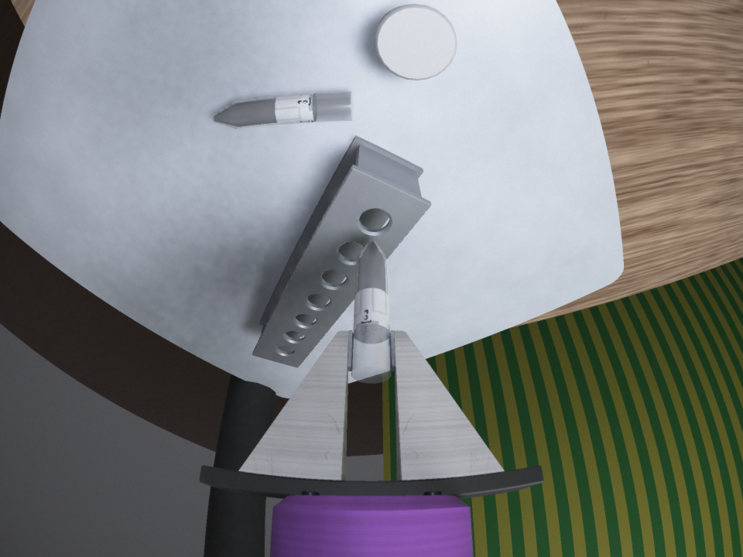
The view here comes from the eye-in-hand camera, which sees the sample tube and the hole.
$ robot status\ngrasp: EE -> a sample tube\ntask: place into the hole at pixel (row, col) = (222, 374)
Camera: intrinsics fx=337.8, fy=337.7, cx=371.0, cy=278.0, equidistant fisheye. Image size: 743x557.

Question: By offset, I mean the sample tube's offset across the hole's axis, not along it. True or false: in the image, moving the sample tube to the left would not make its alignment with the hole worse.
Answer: False

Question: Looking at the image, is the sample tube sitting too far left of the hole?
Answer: Yes

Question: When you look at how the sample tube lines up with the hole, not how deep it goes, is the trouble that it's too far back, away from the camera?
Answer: Yes

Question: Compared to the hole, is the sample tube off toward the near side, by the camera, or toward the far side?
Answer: Toward the far side, 9 mm.

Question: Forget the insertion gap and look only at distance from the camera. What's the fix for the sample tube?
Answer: Move it toward the camera.
